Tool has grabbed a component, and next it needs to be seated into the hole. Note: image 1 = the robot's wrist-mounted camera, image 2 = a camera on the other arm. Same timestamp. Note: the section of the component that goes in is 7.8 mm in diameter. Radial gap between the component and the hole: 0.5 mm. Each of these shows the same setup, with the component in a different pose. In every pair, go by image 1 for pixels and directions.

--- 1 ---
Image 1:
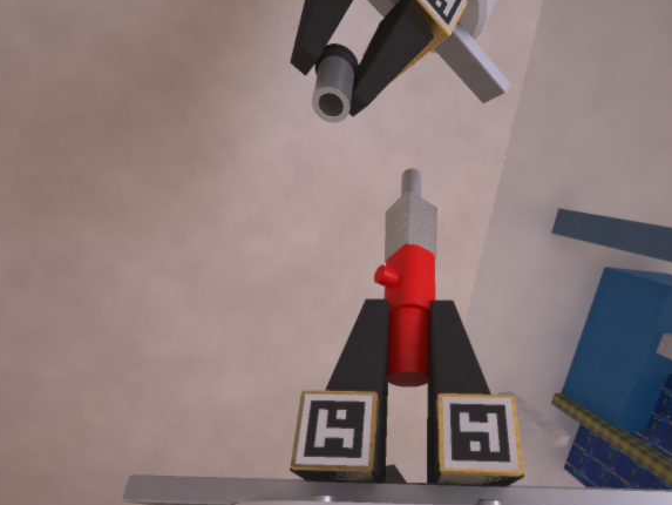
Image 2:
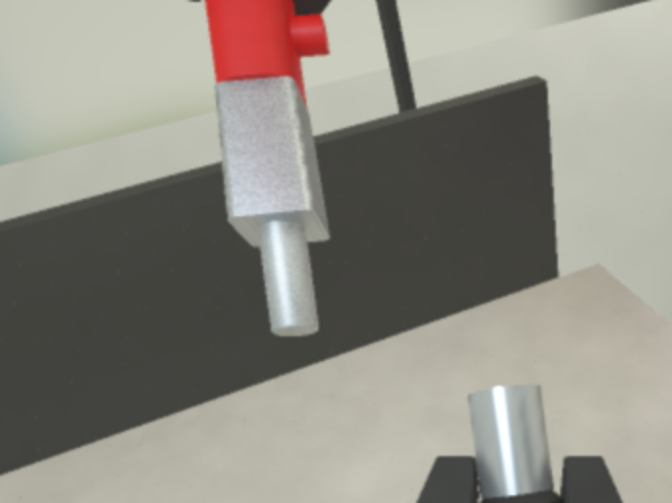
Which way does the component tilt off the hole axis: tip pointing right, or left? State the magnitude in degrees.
0 deg

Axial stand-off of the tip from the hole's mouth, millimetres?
14.4 mm

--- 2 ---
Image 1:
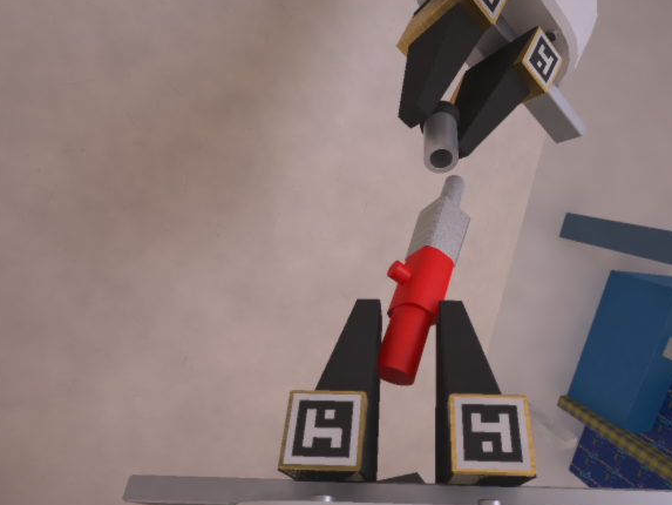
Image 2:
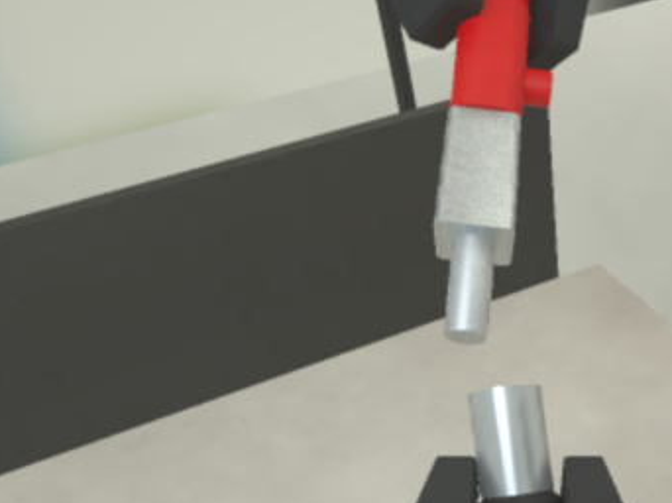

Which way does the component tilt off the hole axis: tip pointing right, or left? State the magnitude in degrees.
14 deg right

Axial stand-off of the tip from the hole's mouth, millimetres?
10.2 mm

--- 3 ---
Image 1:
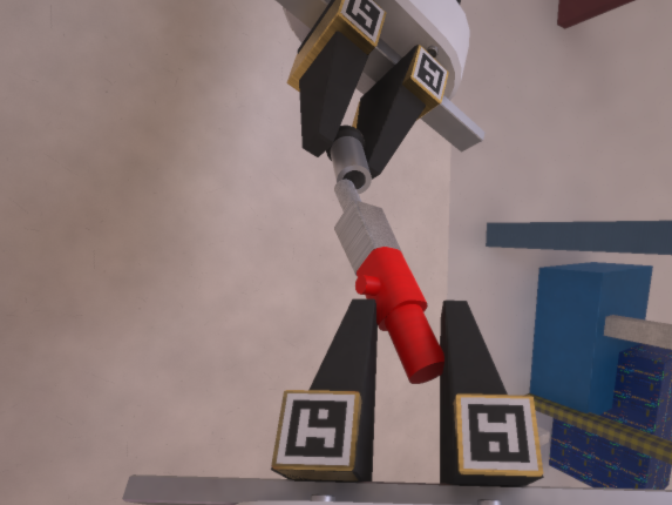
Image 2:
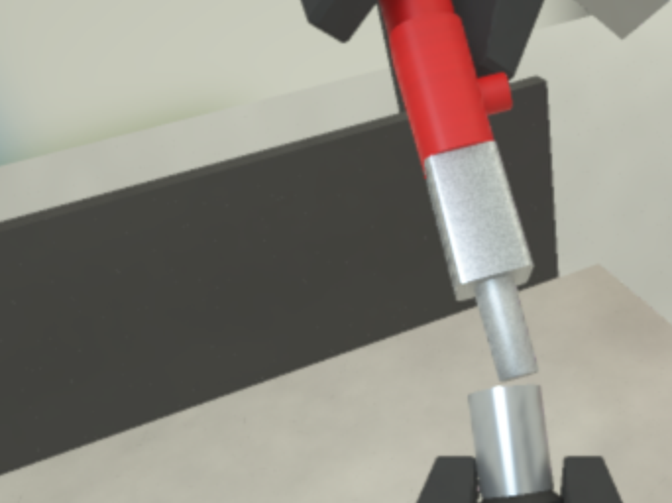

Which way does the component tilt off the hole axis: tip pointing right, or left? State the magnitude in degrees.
8 deg left

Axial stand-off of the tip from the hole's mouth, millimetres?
2.6 mm

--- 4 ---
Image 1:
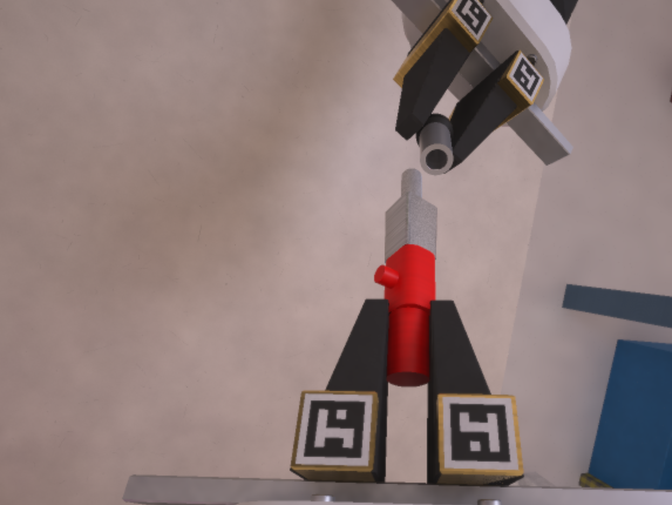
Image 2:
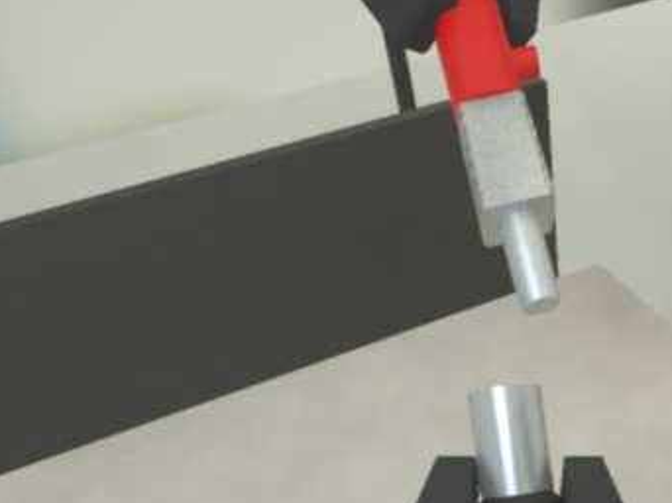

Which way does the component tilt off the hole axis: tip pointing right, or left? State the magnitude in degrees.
2 deg right

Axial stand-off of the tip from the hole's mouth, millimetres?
15.6 mm
